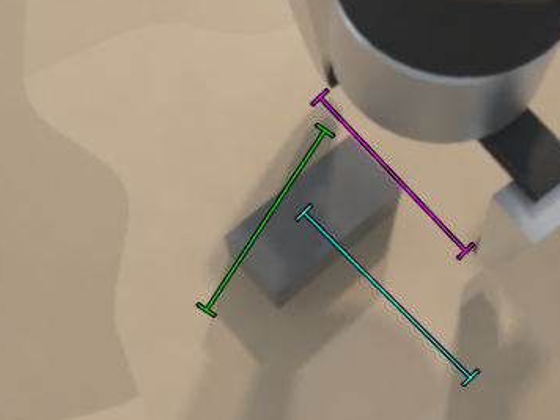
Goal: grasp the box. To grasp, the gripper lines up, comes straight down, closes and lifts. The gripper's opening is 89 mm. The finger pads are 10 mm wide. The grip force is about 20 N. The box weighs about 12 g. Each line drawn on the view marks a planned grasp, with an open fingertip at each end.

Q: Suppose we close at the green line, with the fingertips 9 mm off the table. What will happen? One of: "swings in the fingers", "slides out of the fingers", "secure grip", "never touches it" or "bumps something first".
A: slides out of the fingers
